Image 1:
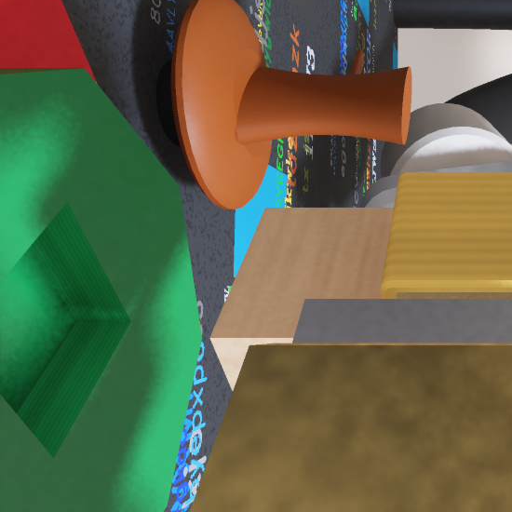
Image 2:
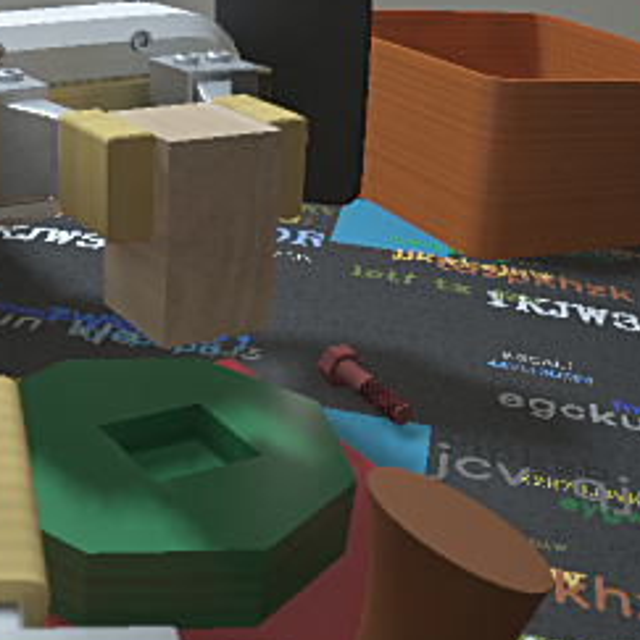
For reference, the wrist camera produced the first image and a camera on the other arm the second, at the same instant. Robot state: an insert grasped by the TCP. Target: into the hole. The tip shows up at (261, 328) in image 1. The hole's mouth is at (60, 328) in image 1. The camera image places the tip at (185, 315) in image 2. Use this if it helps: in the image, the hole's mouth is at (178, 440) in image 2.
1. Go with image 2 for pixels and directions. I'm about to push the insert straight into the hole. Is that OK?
Yes. It's lined up and straight, so guide it straight in.
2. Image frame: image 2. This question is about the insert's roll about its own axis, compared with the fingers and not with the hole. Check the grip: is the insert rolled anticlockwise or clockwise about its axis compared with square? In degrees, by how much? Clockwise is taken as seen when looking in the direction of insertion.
0 degrees
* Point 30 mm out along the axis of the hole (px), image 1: (287, 328)
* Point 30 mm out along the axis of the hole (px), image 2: (186, 298)
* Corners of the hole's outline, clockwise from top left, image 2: (97, 425), (199, 403), (262, 455), (155, 482)
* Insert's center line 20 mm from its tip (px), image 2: (189, 213)
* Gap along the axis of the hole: 27 mm
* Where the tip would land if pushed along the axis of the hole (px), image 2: (178, 440)
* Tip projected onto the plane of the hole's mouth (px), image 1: (60, 328)
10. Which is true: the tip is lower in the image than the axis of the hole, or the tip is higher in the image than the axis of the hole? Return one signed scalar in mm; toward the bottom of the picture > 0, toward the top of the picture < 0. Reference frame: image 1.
0
